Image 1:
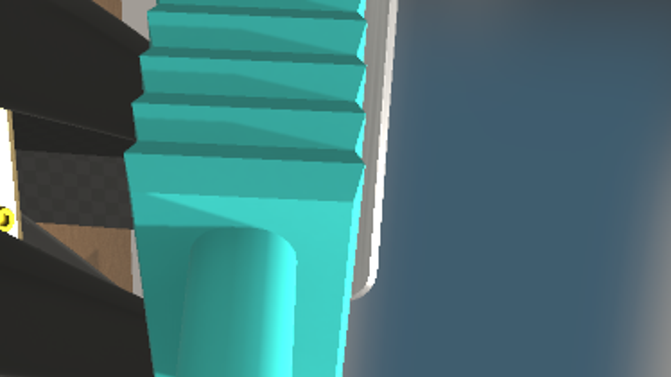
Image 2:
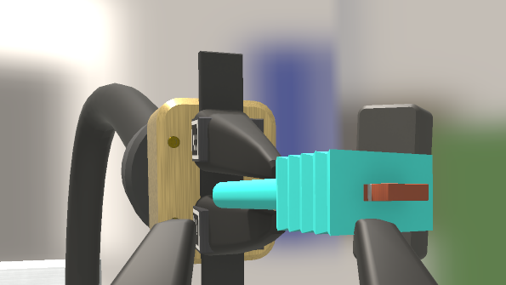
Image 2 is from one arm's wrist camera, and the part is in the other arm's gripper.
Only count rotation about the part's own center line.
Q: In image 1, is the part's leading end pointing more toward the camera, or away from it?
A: away
